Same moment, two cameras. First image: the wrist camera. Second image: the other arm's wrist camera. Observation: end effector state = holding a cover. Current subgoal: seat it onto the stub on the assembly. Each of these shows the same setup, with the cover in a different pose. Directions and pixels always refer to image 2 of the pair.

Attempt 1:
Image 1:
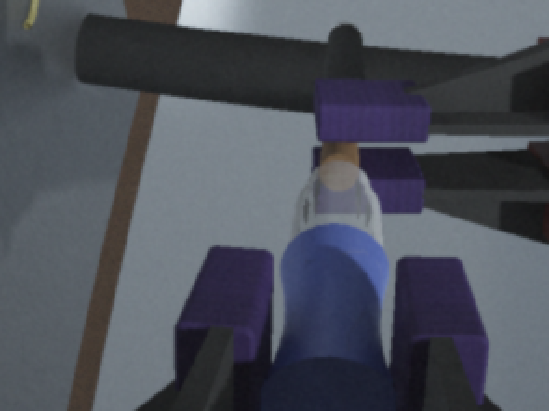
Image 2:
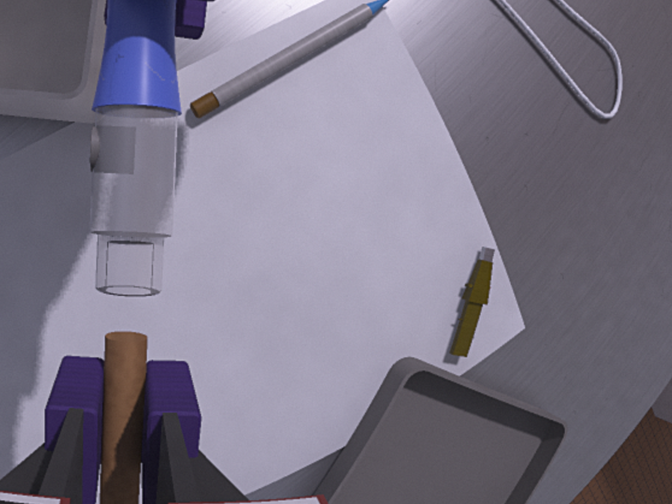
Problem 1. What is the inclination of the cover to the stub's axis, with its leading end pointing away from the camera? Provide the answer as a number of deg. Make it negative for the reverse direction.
0

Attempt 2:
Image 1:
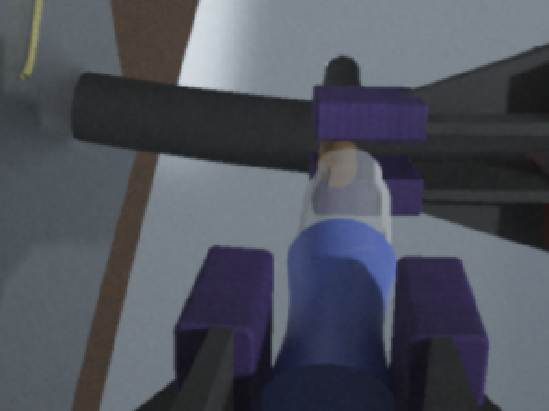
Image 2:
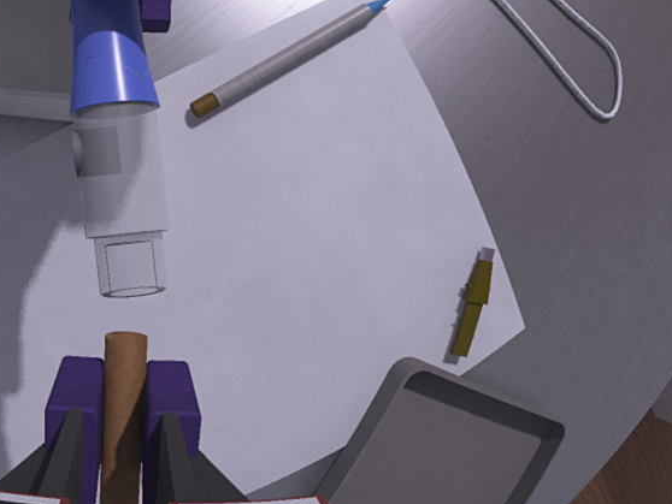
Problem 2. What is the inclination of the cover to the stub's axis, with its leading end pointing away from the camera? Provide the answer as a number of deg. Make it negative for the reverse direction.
-2

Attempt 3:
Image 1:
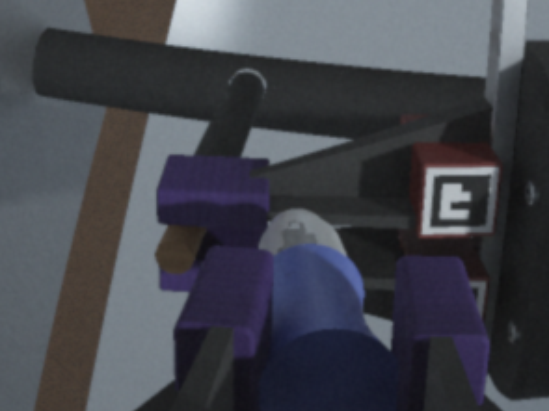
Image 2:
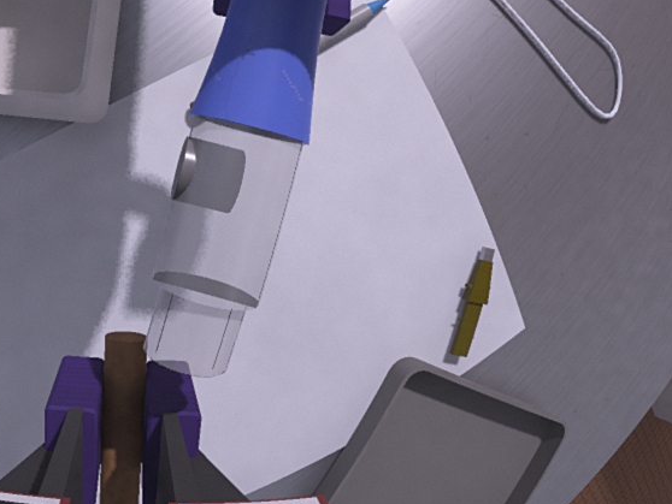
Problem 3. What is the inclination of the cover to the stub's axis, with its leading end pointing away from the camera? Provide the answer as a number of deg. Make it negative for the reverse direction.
+6

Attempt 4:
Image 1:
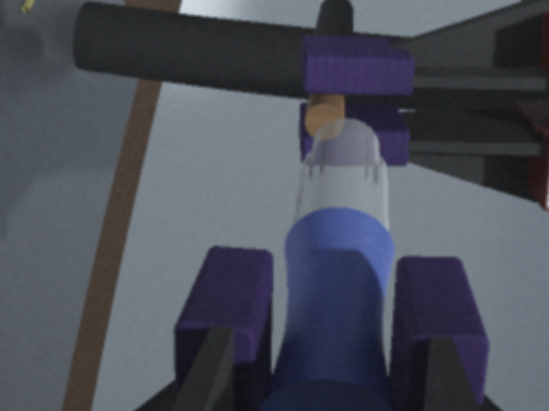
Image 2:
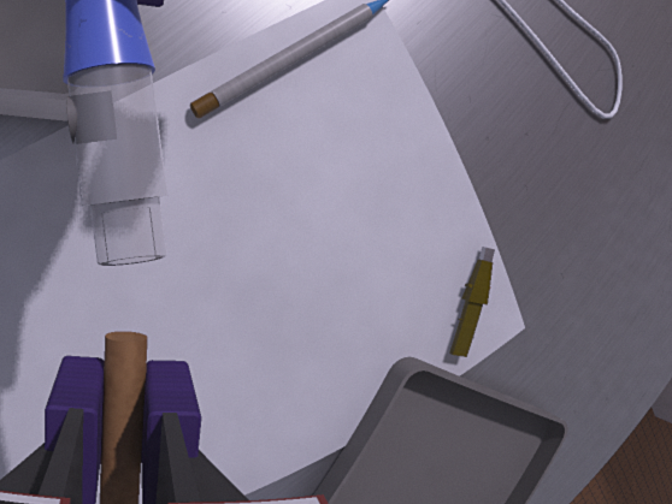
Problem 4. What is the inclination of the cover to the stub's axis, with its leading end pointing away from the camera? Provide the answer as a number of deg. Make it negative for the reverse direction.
-1

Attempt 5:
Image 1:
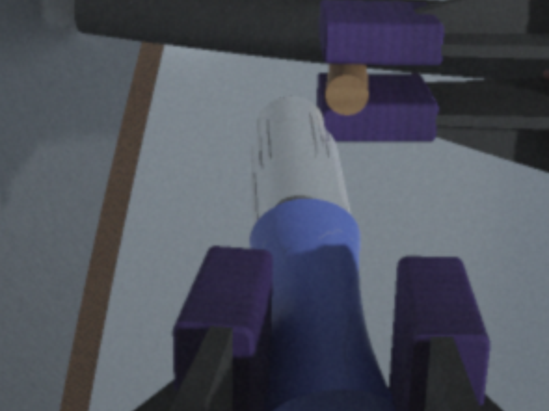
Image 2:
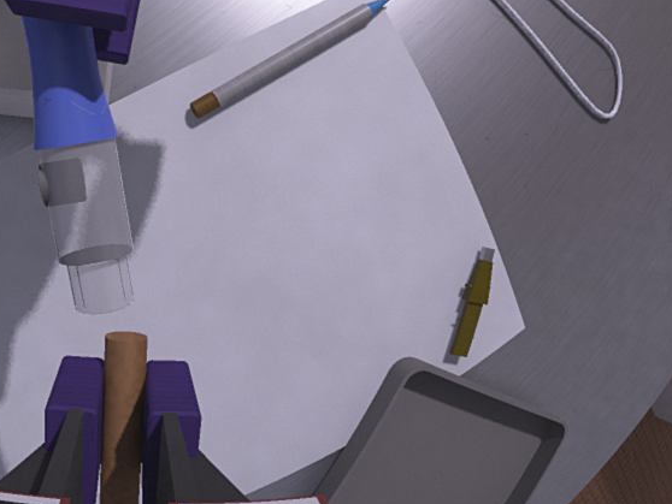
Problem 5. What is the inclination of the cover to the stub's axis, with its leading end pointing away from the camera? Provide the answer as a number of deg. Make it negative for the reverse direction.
+8
